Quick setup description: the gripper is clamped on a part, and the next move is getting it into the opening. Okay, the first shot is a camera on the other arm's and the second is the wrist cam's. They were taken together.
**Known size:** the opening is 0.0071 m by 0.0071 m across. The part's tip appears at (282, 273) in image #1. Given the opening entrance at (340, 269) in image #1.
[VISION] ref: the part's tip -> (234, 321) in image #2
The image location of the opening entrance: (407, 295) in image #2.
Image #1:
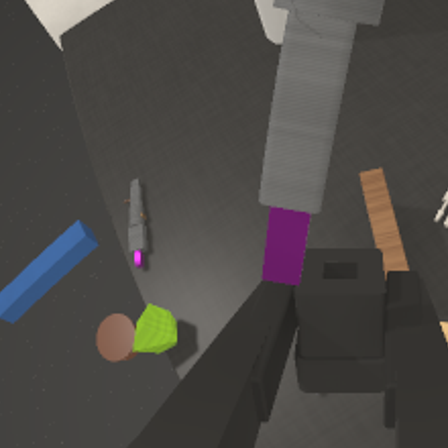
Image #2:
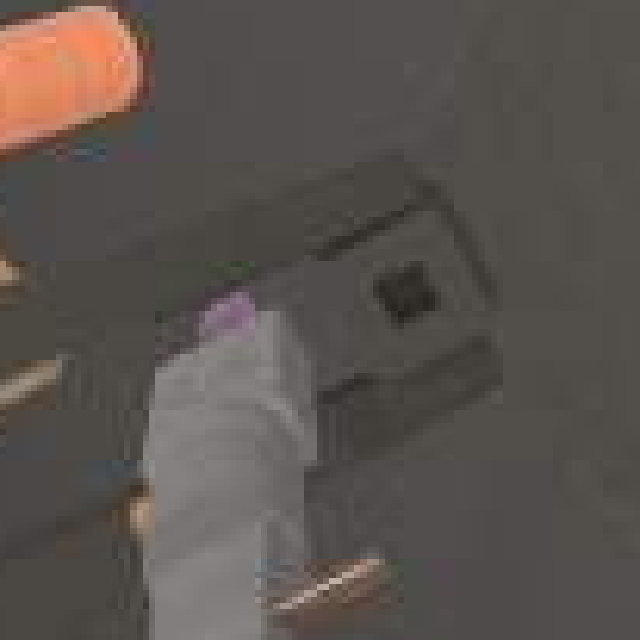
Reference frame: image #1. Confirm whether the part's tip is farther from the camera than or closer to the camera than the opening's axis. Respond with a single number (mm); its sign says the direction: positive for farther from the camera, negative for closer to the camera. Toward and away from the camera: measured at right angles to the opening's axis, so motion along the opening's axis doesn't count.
-19
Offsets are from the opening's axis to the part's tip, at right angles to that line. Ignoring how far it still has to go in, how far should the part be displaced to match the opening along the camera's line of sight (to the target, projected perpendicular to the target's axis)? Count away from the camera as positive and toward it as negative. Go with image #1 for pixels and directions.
+19 mm
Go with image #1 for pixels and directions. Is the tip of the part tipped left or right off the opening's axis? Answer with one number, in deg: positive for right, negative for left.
-11
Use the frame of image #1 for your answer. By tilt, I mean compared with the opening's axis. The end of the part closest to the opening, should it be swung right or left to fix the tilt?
It should be swung right.
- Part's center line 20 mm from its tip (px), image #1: (299, 160)
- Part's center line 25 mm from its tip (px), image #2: (231, 398)
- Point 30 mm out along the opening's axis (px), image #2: (405, 338)
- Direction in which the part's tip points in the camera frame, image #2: [-0.06, -0.44, 0.90]
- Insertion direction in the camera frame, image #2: [0.04, -0.27, 0.96]
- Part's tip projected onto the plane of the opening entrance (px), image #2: (245, 305)
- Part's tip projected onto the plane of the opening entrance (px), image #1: (289, 329)
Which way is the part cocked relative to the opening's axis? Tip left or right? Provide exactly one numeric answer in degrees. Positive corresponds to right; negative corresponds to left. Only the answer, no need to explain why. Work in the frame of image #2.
-6
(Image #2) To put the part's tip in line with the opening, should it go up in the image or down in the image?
Up
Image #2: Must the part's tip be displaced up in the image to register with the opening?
Yes
